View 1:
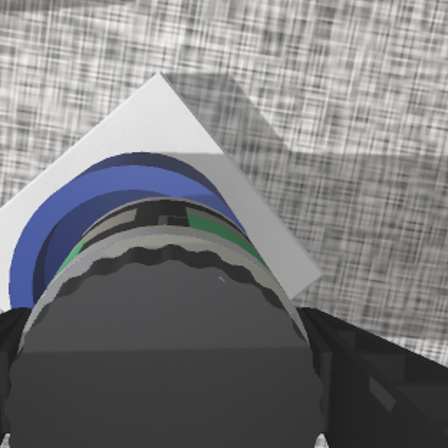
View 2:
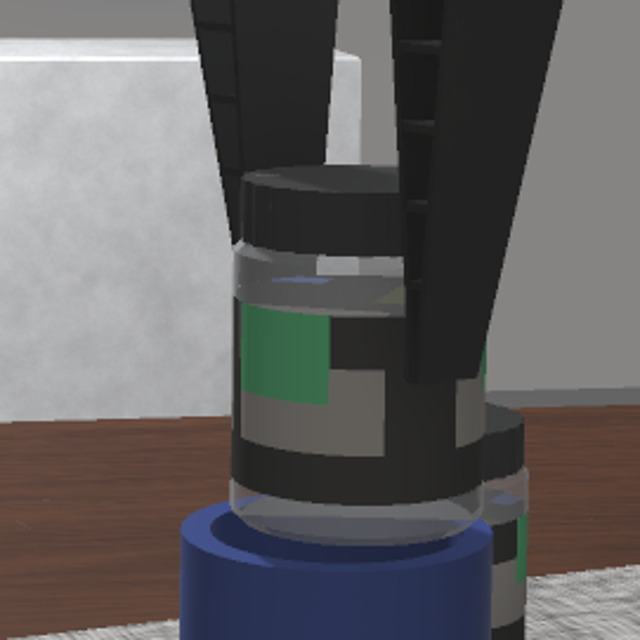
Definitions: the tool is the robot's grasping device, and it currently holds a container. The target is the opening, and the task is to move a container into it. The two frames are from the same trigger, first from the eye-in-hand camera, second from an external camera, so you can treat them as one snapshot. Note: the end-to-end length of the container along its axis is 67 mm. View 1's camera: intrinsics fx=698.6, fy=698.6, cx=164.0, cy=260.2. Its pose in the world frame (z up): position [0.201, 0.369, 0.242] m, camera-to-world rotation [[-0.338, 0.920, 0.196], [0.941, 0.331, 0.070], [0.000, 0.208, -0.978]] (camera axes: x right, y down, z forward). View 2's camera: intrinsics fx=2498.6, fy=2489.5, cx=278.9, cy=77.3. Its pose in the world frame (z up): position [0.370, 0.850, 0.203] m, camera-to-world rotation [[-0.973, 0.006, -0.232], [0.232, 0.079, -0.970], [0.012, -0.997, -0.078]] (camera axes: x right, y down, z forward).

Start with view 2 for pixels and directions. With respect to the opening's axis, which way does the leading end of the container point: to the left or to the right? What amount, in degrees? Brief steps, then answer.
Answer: Leading end at (356, 515)
50 mm back along its center line: (360, 264)
If it were straight, that would be at (360, 264)
The difference has a component of 0.0 px to the left
At about 5.13 px/mm, that's 0.0 / 5.13 = 0.0 mm
Its tail end leans asin(0.0 / 50) = 0° that way
=> 0°
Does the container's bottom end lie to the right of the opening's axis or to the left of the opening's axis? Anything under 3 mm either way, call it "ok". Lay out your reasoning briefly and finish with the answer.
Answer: Leading end at (356, 515), opening at (336, 529)
Gap along the axis ≈ 4.4 mm
Pushed straight in, it lands at (356, 537)
Its miss has a component of 19.8 px to the right
Scale that way ≈ 5.05 px/mm
Offset = 19.8 / 5.05 = 3.9 mm
=> Right
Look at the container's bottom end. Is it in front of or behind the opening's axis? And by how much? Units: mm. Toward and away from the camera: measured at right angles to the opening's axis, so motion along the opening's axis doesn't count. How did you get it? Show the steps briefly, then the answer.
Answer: View 2: leading end at (356, 515), opening at (336, 529)
View 1: leading end at (164, 298), opening at (134, 291)
Let g be the gap along the axis, d the offset away from view 2's camera, and s the offset to the right in view 2
s ≈ 3.9 mm
In view 2 it looks 2.7 mm out along the axis: 0.97 g + 0.25 d = 2.7
In view 1 it looks 7.4 mm across the axis (right is positive): -0.9 d + 0.43 s = 7.4
Solving: g = 4.4 mm, d = -6.4 mm
=> In front, 6.4 mm
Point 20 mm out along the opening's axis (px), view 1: (130, 314)
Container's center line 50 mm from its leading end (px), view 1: (164, 374)
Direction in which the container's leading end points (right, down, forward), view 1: [0.00, -0.21, 0.98]
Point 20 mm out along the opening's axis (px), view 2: (337, 430)
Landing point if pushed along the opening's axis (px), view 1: (164, 293)
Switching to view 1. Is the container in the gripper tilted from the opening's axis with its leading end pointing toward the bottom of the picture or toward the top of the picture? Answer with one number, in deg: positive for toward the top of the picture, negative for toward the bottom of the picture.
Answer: 0
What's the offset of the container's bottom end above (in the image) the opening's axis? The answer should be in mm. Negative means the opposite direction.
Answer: -0.4
